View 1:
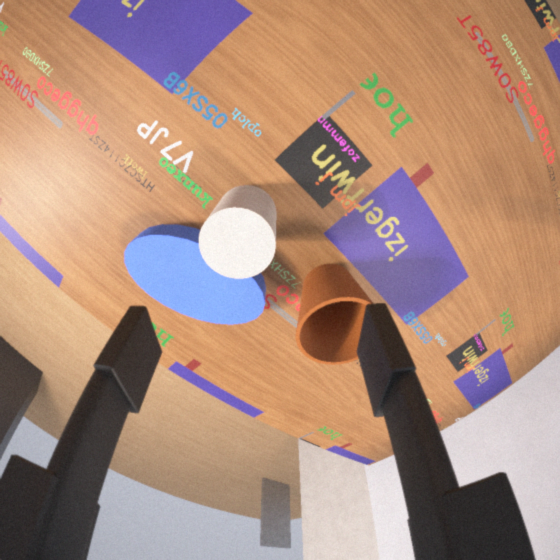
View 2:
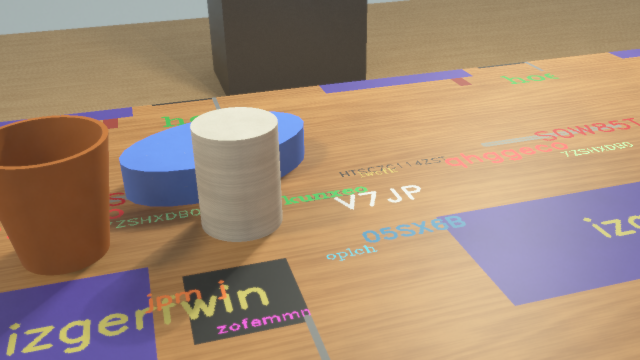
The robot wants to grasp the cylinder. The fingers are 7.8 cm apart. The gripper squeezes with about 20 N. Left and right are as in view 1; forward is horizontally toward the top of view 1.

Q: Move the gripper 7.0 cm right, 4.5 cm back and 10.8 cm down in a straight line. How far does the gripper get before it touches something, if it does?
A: All the way
